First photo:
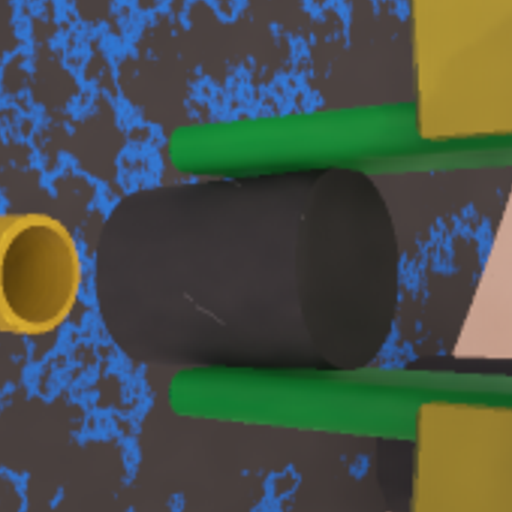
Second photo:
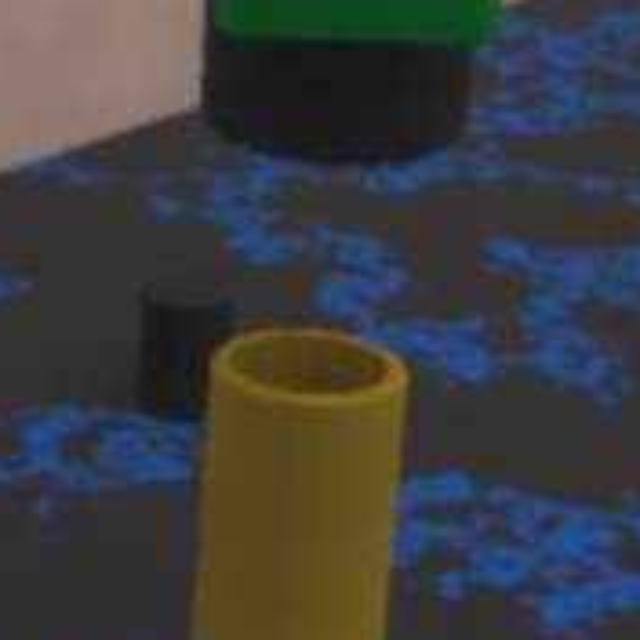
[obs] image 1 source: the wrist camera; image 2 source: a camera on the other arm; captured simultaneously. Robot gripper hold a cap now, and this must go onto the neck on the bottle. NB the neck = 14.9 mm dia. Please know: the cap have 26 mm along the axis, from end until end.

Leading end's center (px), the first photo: [153, 276]
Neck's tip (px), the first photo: [38, 274]
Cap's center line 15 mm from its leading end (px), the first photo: [260, 272]
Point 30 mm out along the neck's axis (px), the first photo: [225, 283]
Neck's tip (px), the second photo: [309, 364]
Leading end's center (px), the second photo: [333, 118]
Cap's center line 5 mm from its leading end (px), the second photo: [338, 54]
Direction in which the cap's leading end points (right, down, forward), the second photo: [-0.08, 0.91, 0.40]
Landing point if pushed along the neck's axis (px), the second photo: [314, 365]
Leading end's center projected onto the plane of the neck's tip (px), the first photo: [36, 271]
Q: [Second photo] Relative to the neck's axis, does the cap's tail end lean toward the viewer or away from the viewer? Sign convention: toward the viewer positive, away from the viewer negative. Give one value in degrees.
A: 3.9
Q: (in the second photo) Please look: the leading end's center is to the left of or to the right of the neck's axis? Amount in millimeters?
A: 0 mm
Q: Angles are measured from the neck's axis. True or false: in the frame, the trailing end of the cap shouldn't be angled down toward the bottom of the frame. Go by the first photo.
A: False
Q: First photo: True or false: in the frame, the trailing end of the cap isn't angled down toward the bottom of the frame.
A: True
